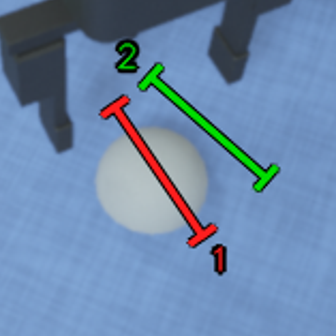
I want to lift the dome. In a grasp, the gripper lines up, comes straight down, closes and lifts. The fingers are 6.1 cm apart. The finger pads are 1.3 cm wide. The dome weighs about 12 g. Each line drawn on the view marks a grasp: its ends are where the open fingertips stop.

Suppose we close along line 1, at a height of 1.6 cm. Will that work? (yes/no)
no
